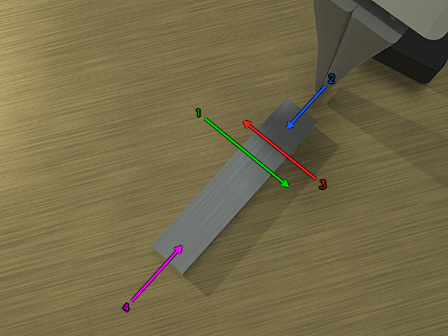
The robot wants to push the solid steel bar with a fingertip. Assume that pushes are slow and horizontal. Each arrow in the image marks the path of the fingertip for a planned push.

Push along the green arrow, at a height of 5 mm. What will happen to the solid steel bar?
It slides, and turns clockwise by about 35° (seen from above).
